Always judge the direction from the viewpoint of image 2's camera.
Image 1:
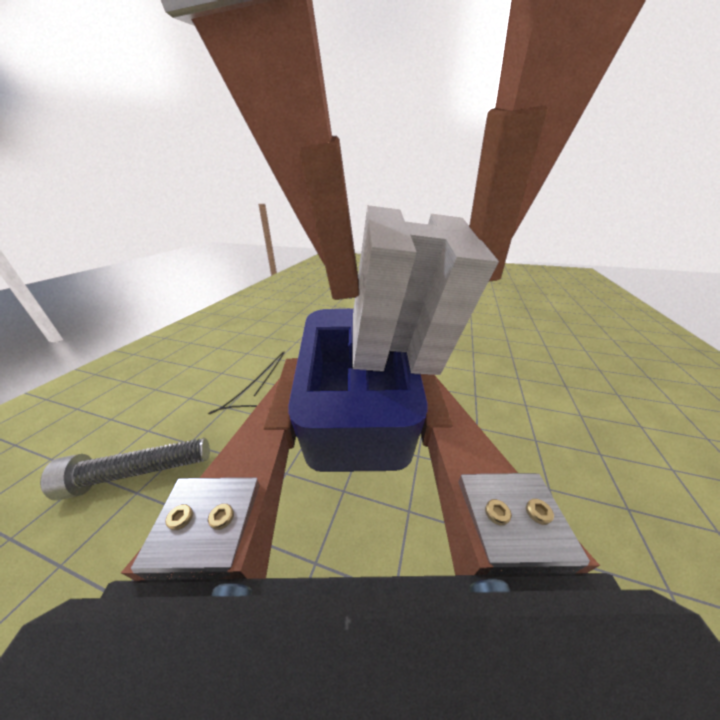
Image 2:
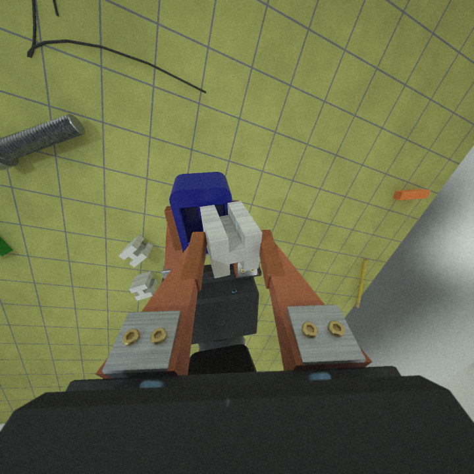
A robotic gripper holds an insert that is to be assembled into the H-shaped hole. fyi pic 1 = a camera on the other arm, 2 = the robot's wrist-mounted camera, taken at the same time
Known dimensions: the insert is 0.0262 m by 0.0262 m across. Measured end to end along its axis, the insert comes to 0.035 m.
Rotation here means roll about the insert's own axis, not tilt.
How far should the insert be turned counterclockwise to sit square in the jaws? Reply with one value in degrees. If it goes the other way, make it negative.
0
